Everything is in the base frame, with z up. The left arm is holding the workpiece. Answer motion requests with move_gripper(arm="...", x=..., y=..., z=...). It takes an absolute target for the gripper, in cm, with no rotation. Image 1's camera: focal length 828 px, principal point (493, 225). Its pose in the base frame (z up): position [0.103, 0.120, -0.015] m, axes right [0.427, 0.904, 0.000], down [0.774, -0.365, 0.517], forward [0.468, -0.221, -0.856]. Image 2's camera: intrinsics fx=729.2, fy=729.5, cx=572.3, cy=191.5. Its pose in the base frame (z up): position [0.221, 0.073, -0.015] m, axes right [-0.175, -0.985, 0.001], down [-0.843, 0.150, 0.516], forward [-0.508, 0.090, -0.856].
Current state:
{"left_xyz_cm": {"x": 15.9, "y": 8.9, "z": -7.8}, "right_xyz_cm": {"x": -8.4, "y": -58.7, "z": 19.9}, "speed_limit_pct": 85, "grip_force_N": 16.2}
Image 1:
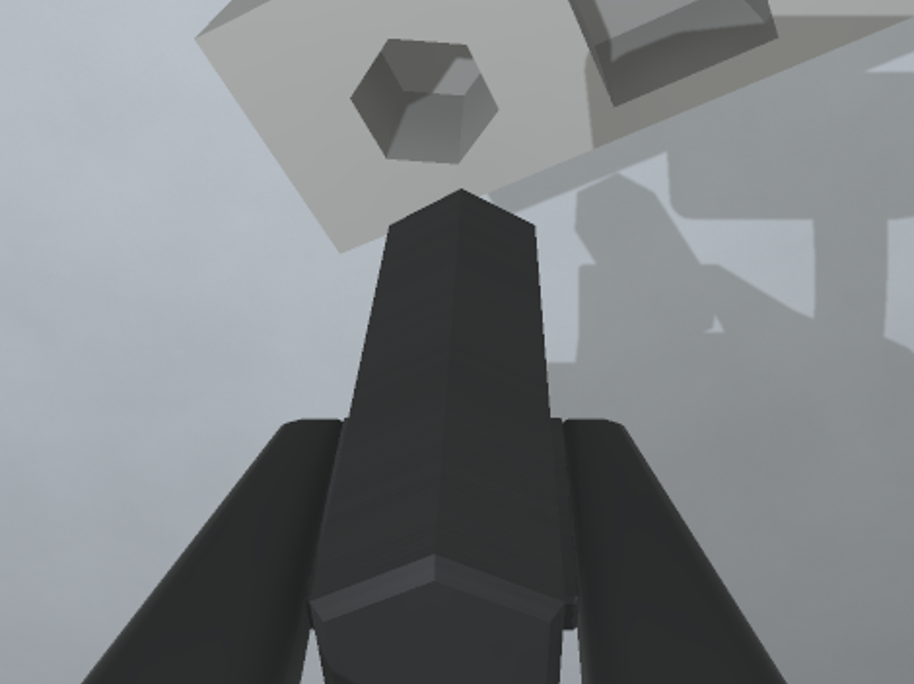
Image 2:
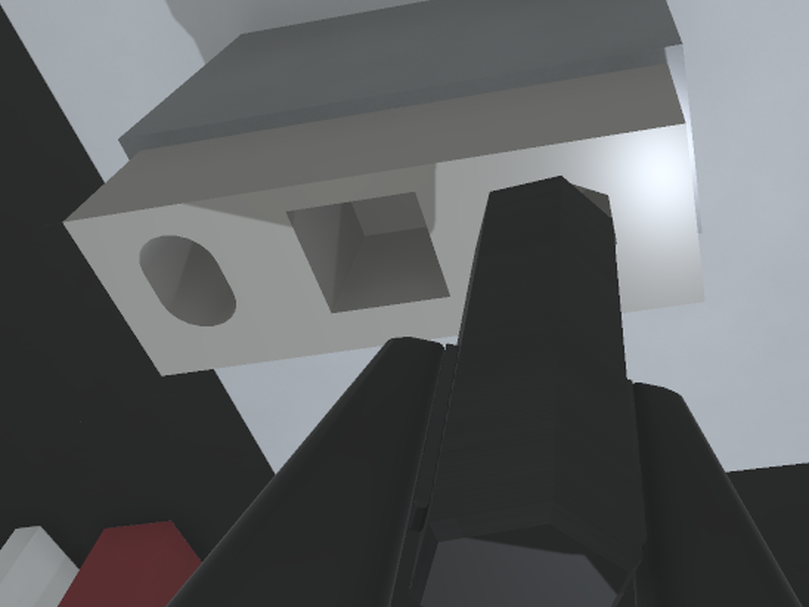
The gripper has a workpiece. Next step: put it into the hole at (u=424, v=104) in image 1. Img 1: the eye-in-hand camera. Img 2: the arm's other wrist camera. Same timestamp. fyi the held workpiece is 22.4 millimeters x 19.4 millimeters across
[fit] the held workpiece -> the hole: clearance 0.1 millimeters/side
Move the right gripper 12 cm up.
move_gripper(arm="right", x=-8.4, y=-58.7, z=31.9)
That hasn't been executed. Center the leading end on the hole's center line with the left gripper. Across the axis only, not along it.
move_gripper(arm="left", x=14.5, y=8.9, z=-7.8)
